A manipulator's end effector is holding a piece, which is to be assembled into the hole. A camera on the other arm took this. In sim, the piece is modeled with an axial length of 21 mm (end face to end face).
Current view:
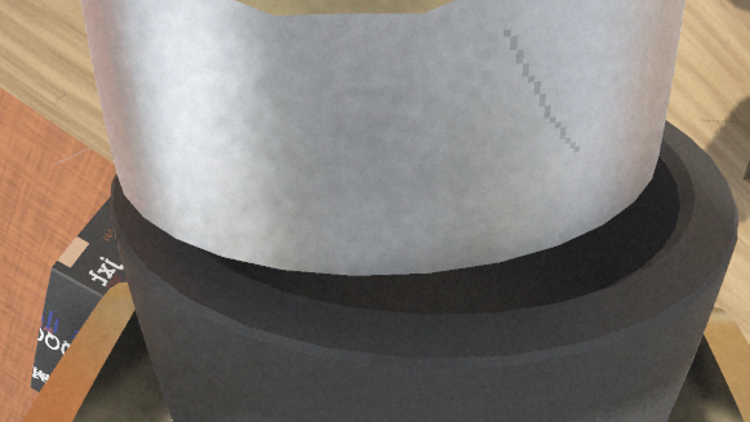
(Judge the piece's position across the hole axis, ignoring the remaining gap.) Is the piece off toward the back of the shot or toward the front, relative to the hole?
Toward the front
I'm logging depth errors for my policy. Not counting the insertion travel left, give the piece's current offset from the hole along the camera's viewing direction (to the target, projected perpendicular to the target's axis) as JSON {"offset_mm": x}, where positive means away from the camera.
{"offset_mm": -1.8}
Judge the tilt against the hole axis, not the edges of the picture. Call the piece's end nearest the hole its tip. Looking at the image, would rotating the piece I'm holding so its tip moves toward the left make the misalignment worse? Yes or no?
No
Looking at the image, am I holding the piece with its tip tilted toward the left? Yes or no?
No
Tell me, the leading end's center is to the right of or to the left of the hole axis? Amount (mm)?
left, 3.6 mm
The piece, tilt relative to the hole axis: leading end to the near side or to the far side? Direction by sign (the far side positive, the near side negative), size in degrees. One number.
+2
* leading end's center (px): (386, 109)
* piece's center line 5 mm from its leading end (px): (384, 52)
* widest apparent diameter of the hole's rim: 515 px
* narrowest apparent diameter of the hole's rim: 234 px
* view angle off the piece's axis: 67°
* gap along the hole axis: 3.6 mm
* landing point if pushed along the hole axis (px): (385, 147)
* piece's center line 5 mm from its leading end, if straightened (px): (387, 51)
